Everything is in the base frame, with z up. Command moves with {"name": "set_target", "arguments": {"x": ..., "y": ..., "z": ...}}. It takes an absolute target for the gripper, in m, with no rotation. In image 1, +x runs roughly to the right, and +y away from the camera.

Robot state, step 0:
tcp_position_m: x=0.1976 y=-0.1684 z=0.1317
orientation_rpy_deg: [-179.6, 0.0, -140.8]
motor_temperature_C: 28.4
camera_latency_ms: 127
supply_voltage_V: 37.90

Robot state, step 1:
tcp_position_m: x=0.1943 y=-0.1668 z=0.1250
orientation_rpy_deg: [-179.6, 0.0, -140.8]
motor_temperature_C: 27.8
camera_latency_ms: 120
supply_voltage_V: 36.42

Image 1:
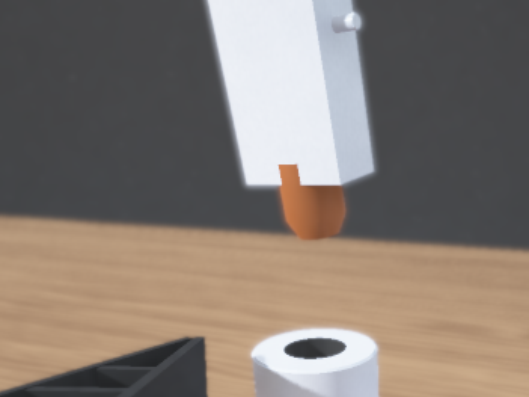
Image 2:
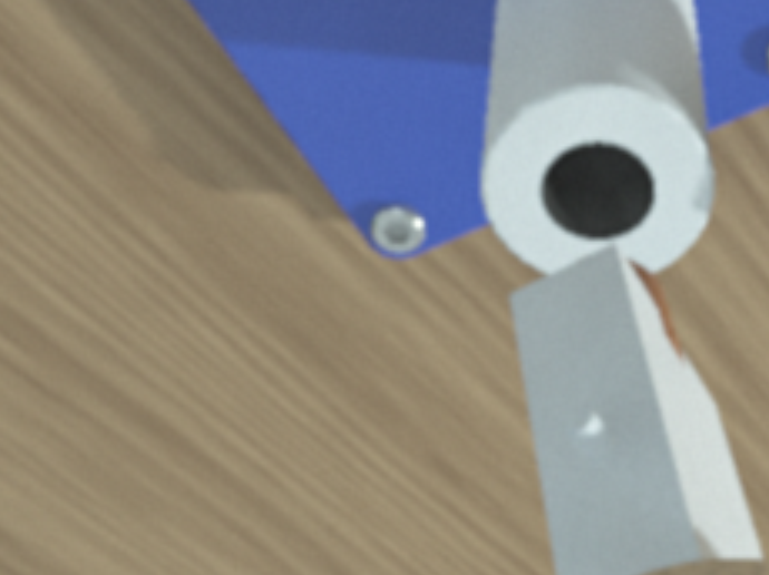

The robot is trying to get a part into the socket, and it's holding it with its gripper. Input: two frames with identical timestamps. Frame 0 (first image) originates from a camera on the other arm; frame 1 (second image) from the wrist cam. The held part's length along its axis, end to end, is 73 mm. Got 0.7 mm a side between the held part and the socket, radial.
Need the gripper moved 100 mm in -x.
{"name": "set_target", "arguments": {"x": 0.0943, "y": -0.1668, "z": 0.1250}}
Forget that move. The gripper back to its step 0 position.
{"name": "set_target", "arguments": {"x": 0.1976, "y": -0.1684, "z": 0.1317}}
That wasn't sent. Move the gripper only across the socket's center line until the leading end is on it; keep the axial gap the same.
{"name": "set_target", "arguments": {"x": 0.1921, "y": -0.1632, "z": 0.1250}}
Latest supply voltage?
36.42 V
